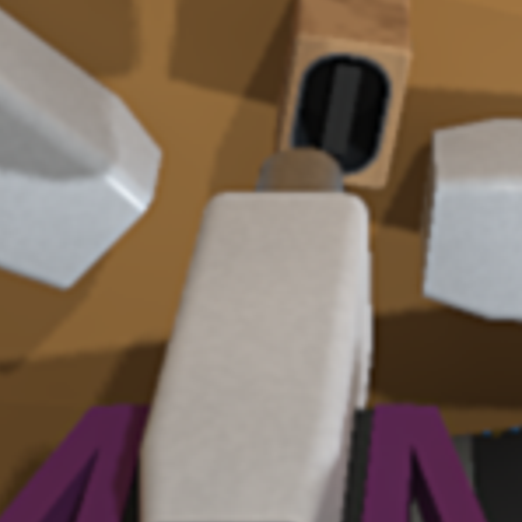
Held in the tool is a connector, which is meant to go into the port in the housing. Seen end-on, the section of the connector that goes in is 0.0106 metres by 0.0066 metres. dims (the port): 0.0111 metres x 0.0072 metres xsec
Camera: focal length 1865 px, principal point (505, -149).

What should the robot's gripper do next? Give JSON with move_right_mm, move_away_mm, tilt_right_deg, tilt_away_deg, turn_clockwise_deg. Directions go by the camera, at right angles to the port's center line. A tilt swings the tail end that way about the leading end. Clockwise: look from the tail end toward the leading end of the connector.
{"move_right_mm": 2.8, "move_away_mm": -3.1, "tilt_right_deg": 4, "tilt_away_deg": -1, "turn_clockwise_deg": 11}

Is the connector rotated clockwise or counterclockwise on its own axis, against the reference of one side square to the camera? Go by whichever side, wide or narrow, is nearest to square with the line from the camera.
Counterclockwise
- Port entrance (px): (340, 115)
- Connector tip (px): (302, 204)
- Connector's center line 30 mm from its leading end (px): (255, 462)
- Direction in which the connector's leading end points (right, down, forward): [0.00, -0.38, 0.92]
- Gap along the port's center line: 9 mm
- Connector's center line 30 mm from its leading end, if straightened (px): (286, 457)
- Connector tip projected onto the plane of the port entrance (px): (306, 146)
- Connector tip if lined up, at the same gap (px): (339, 172)
